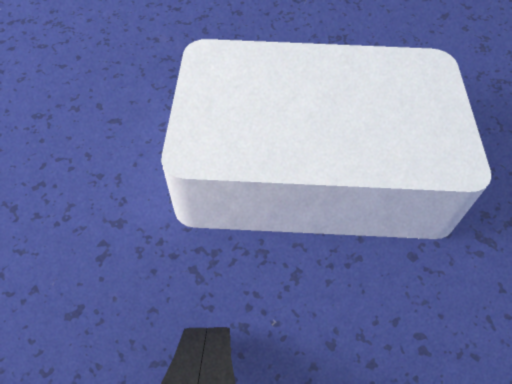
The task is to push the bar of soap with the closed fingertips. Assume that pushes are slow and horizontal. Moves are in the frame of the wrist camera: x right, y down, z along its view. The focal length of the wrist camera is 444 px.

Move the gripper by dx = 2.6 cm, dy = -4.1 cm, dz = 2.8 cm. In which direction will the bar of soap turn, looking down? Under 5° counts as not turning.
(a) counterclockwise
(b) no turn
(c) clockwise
b

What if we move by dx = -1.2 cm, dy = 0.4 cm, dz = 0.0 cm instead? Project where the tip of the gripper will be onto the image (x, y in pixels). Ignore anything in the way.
(159, 349)
